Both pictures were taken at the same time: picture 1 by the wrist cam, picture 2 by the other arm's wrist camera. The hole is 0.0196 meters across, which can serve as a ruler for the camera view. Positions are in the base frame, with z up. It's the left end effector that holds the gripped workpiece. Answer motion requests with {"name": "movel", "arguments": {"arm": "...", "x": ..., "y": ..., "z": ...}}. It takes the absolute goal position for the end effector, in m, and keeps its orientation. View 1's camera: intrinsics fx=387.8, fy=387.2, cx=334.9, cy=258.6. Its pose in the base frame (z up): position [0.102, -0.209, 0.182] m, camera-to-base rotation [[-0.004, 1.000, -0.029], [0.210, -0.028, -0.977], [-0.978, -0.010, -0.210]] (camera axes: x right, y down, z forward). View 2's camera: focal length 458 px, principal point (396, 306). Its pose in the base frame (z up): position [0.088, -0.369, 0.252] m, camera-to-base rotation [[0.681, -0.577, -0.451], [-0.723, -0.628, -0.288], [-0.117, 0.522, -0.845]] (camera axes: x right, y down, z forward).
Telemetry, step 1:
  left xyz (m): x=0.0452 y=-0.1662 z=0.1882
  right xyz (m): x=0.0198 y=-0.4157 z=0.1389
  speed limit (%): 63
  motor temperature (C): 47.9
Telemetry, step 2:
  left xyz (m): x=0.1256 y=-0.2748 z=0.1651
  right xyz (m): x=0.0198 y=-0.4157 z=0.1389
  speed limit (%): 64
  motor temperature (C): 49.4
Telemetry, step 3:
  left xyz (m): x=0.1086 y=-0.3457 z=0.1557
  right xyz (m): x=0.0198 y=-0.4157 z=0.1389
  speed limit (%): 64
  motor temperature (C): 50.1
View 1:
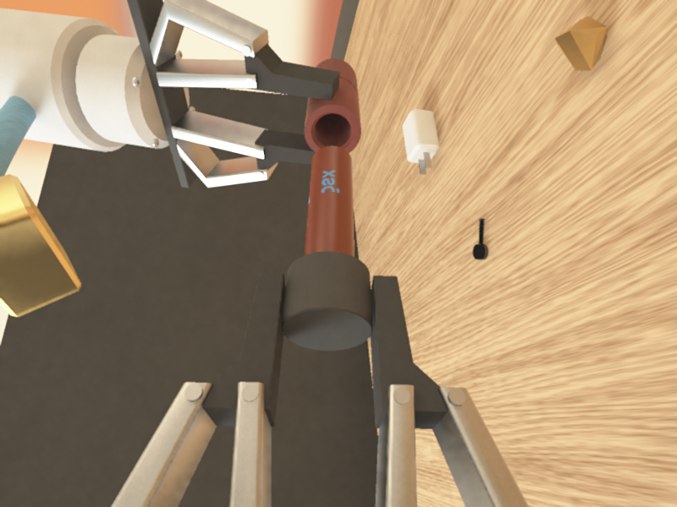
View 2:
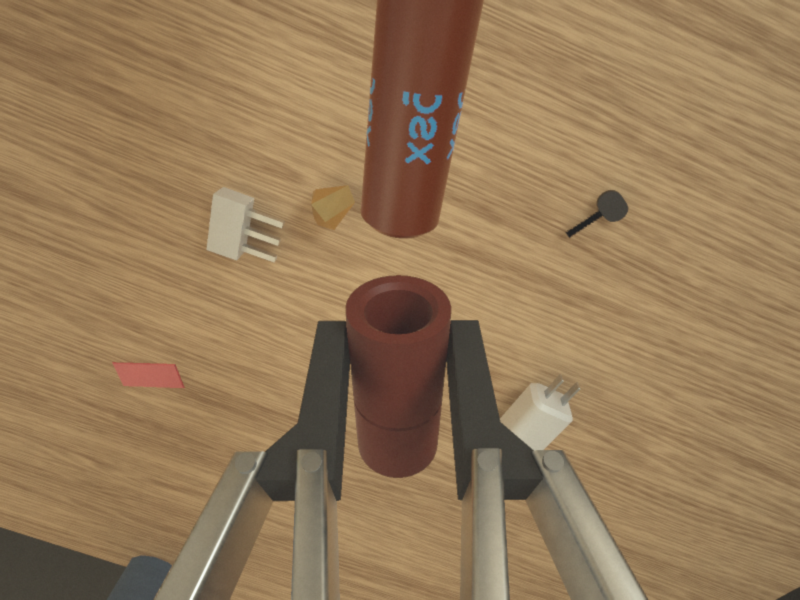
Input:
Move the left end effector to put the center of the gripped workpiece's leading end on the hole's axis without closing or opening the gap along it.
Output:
{"name": "movel", "arguments": {"arm": "left", "x": 0.1086, "y": -0.3457, "z": 0.1557}}
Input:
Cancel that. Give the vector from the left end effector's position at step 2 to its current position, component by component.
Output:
x=-0.0170 y=-0.0709 z=-0.0094
